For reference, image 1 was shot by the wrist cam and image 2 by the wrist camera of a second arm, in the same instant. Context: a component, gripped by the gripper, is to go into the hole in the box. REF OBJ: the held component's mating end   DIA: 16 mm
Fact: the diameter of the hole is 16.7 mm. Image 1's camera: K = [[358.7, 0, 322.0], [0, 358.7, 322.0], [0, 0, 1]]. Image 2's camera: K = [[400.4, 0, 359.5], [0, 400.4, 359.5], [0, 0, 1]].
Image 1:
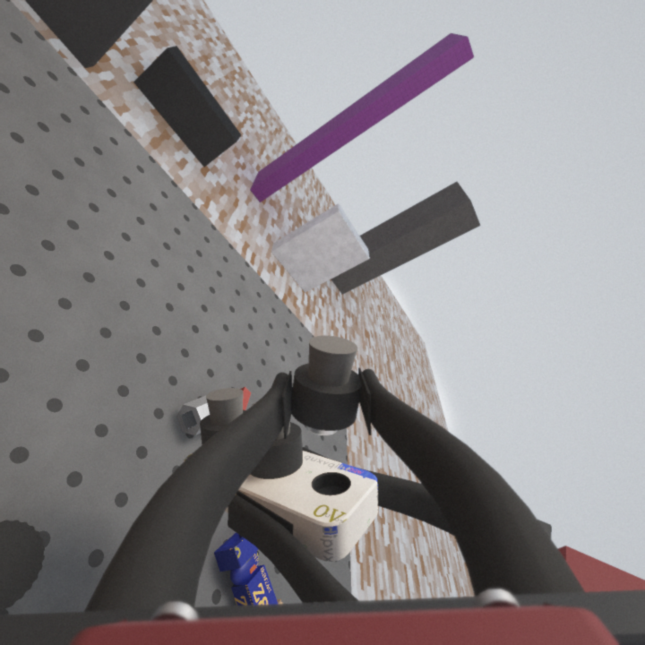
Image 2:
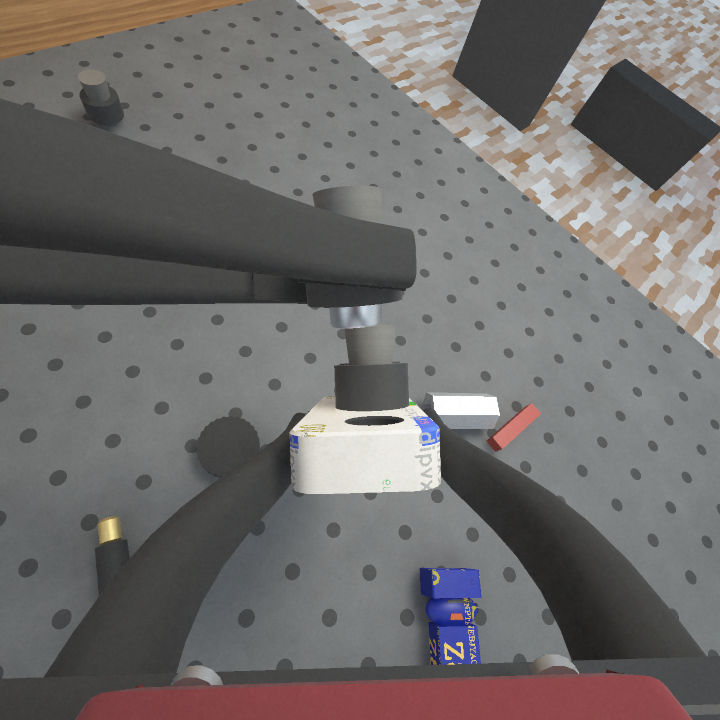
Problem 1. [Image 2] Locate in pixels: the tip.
(356, 324)
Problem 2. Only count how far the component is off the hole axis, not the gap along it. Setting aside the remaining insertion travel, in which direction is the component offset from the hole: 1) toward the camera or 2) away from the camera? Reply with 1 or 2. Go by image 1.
1
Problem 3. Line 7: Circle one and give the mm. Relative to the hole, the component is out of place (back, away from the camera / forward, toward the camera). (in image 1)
Forward, toward the camera, 3.1 mm
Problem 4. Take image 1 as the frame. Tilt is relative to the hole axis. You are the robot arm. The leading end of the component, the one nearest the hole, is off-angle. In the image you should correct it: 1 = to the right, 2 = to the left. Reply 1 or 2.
1
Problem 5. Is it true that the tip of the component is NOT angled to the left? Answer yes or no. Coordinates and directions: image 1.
no
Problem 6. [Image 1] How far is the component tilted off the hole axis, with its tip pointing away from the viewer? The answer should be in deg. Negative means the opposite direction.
9
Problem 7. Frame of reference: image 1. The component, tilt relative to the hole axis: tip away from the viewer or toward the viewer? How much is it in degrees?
9 degrees away
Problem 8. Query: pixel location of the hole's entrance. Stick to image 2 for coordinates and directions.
(374, 420)
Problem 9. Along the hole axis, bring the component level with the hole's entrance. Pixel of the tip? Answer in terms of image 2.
(360, 420)
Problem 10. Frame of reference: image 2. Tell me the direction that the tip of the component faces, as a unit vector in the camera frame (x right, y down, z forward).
[0.07, 0.97, 0.24]
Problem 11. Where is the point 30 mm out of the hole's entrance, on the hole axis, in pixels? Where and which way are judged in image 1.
(328, 420)
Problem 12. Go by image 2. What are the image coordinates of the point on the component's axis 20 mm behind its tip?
(351, 257)
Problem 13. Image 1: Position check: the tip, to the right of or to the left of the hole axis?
Left
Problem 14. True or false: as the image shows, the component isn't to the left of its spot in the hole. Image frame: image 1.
False
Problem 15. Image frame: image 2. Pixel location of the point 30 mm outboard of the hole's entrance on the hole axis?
(370, 322)
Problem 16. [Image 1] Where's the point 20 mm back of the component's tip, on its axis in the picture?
(327, 383)
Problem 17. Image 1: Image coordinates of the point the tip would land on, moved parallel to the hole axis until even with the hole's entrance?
(324, 487)
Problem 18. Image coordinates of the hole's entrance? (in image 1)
(331, 483)
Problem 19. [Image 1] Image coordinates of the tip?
(321, 424)
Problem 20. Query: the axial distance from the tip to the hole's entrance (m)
0.0296
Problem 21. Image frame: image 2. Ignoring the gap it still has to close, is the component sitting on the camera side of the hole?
No
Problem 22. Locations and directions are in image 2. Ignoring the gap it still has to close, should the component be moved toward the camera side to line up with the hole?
Yes
